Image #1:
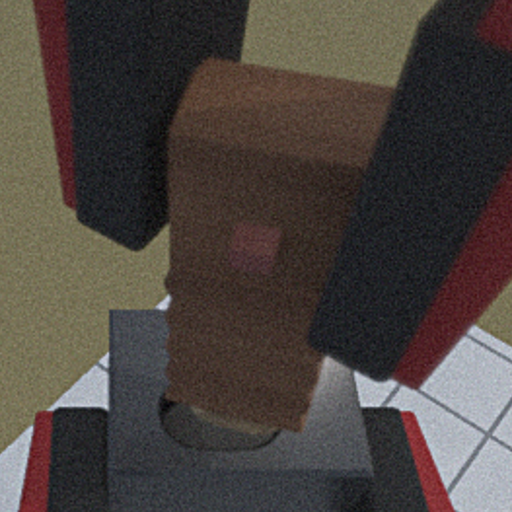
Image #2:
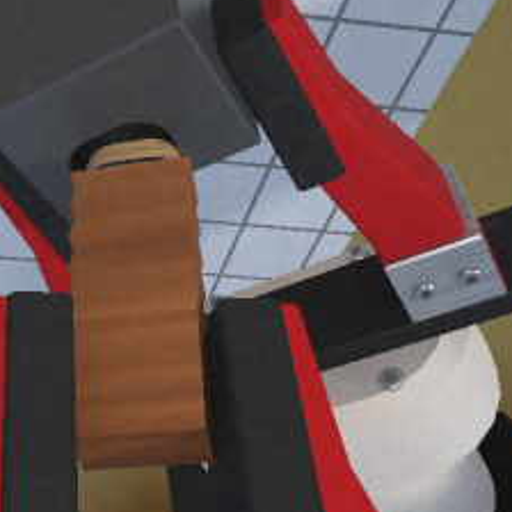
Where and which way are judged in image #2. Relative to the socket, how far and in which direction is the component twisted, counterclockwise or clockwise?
It's twisted 19° clockwise.

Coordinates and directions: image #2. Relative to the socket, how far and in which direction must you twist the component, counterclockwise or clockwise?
Twist it 19° counterclockwise.

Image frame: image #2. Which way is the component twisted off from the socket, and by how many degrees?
Clockwise, 19°

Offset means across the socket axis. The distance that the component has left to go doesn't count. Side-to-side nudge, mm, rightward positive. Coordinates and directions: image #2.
-1.9 mm

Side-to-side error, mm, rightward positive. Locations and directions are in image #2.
1.9 mm

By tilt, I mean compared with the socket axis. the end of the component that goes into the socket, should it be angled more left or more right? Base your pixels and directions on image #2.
left

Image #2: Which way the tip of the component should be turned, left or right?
It should be turned to the left.

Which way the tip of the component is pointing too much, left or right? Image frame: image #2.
It points too much to the right.

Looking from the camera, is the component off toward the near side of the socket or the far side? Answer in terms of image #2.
Near side

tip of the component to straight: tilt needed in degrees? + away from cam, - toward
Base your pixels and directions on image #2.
+3°

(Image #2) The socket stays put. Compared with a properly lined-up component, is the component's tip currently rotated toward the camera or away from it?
The tip is rotated 3° toward the camera.

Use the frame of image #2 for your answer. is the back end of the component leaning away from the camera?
yes

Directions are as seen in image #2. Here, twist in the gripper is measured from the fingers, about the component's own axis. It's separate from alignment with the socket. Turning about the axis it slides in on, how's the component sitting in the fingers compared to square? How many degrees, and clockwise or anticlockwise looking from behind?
17 degrees anticlockwise
